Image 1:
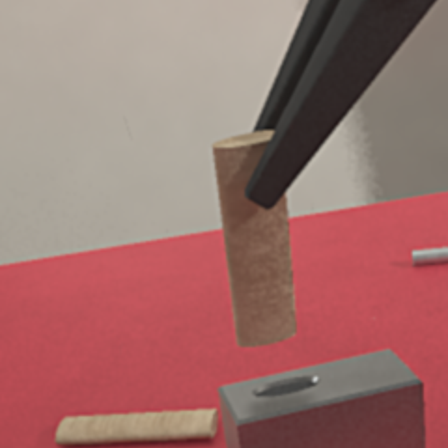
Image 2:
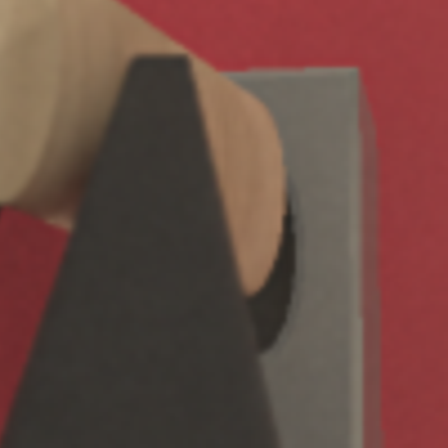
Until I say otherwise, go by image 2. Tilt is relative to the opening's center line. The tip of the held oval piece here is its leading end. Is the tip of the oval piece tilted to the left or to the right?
The tip is tilted to the right.
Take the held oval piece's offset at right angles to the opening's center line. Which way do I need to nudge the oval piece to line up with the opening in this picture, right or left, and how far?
Left, 0.6 mm
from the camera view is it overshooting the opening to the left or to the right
to the right
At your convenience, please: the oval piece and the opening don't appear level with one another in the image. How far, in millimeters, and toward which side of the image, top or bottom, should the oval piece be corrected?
Toward the bottom, 3.3 mm
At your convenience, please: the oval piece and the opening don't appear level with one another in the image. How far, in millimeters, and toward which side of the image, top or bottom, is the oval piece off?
Toward the top, 3.3 mm
